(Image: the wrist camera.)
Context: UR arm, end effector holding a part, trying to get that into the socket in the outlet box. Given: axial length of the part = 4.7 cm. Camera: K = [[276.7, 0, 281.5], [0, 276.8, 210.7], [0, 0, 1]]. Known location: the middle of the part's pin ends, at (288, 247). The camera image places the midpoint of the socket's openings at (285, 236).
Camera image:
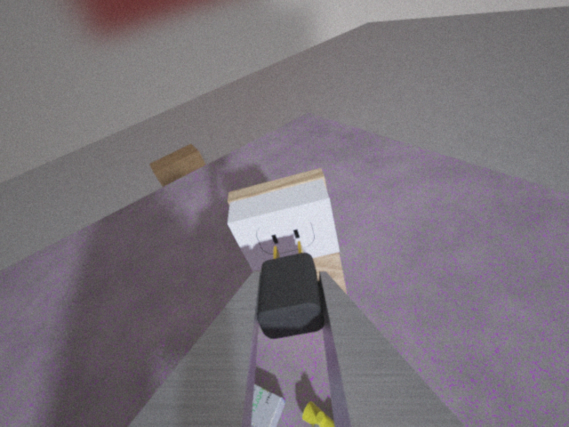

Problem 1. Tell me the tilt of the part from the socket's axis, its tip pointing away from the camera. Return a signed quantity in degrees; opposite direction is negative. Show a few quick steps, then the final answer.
If it were straight, the part would be seen about 47° from end-on
It's seen about 38° from end-on
Its rear end leans 47 - 38 = 9° closer to the camera, so its tip points farther from the camera
Answer: 9

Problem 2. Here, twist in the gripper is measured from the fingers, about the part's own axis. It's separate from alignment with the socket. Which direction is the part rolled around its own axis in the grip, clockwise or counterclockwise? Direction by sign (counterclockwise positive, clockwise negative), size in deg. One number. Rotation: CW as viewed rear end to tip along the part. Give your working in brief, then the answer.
Across its tip, its midline runs from (275, 250) to (301, 244)
Square in the fingers, that would run from (274, 247) to (302, 247)
So it's rolled about 16° counterclockwise
Answer: 16

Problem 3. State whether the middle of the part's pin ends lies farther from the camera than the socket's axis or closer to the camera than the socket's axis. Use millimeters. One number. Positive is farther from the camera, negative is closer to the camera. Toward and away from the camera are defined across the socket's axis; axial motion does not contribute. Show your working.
Tip at (288, 247), socket at (285, 236)
Gap along the axis ≈ 12.6 mm
Pushed straight in, it lands at (286, 231)
Its miss has a component of 5.3 px closer to the camera
Scale that way ≈ 1.29 px/mm
Offset = 5.3 / 1.29 = 4.1 mm
Answer: -4.1

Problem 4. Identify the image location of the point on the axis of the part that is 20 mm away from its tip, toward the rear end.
(289, 274)

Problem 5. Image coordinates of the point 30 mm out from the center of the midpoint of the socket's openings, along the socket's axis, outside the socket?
(290, 280)

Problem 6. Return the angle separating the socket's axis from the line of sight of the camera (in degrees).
44

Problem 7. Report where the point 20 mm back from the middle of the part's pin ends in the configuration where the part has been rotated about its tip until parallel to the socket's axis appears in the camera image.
(292, 278)

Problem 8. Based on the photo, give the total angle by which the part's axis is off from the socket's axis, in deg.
10
